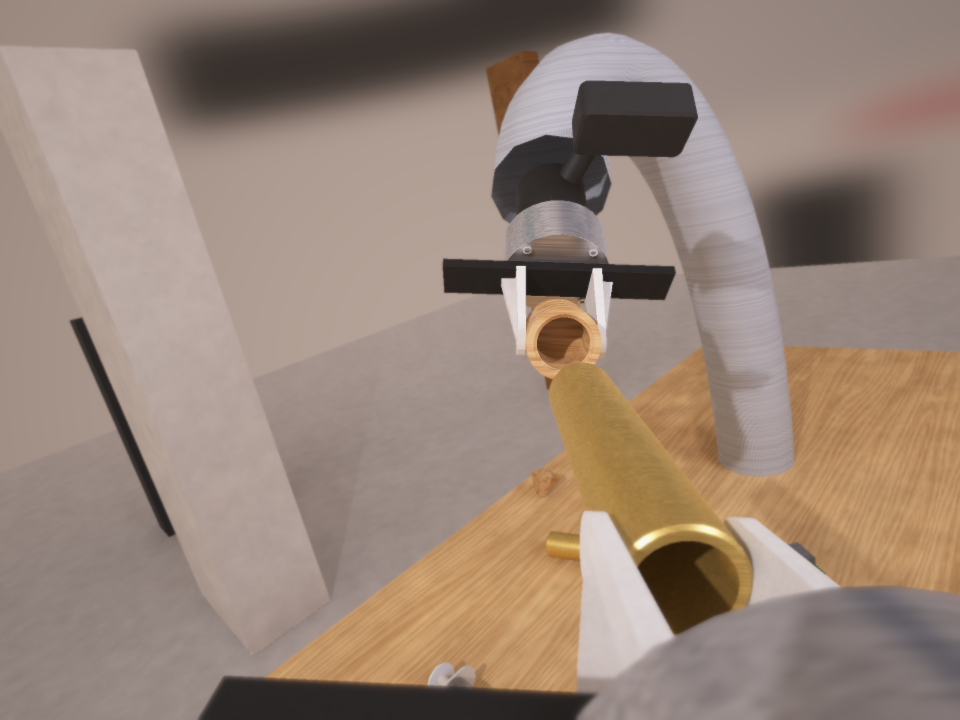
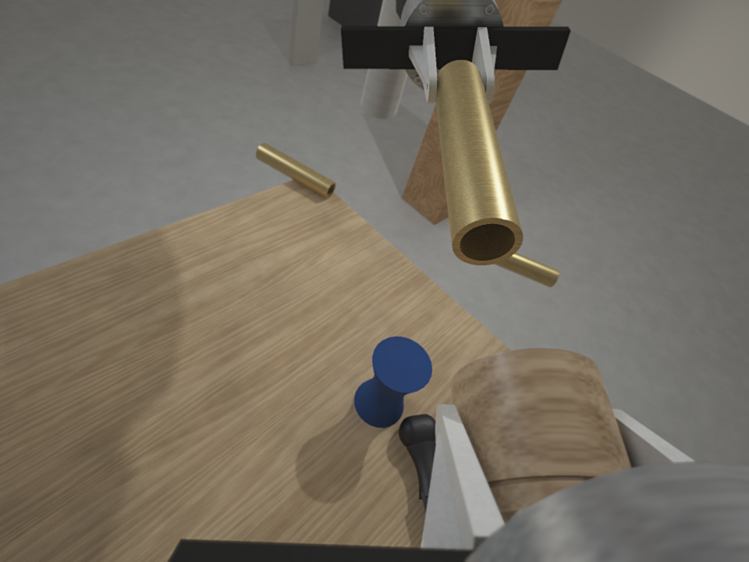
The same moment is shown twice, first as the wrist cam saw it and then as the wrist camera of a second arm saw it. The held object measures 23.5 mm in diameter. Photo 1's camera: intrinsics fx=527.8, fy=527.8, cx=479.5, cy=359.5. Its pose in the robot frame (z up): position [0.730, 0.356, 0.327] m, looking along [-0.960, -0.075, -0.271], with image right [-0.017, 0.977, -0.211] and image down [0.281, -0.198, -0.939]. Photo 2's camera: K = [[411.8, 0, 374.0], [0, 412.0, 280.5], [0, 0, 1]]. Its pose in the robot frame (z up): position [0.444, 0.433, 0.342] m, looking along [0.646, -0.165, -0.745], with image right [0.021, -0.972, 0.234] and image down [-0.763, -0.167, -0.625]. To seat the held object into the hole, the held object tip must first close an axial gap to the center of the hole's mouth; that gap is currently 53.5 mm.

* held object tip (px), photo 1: [580, 393]
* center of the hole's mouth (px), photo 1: [563, 344]
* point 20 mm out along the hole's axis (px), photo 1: [569, 354]
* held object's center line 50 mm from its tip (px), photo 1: [609, 447]
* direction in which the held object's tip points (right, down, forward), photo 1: [0.03, -0.24, 0.97]
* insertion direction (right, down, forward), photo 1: [0.03, -0.24, 0.97]
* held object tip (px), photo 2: [487, 243]
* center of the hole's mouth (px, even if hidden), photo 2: [522, 382]
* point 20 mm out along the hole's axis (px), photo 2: [508, 314]
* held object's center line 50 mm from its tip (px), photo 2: [470, 154]
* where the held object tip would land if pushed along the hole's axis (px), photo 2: [515, 393]
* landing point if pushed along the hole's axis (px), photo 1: [562, 358]
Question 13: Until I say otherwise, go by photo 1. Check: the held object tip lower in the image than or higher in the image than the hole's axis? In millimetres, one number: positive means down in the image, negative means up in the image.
7
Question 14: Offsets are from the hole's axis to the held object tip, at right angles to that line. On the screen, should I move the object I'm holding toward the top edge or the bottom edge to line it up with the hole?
top
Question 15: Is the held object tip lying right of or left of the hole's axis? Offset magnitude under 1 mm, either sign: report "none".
none
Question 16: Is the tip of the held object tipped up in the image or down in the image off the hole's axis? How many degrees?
0 degrees
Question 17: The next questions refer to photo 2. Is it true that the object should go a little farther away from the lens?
No
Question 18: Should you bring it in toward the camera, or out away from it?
In toward the camera
